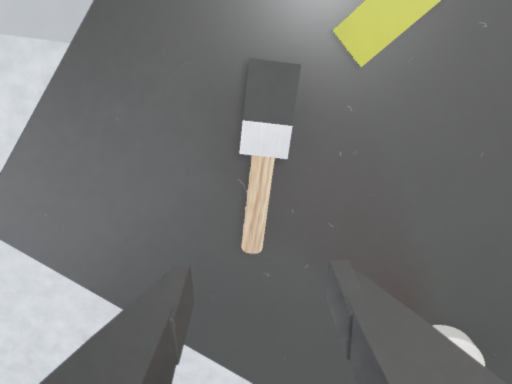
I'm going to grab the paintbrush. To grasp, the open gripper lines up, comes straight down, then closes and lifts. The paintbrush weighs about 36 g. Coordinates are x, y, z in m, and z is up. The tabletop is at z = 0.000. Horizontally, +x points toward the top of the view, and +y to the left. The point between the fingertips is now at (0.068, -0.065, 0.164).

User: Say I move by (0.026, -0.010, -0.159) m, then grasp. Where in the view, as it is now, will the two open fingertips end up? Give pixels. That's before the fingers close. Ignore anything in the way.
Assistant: (234, 143) and (302, 141)

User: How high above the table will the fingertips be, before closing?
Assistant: 0.005 m

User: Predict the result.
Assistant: It's held firmly, and lifts cleanly.
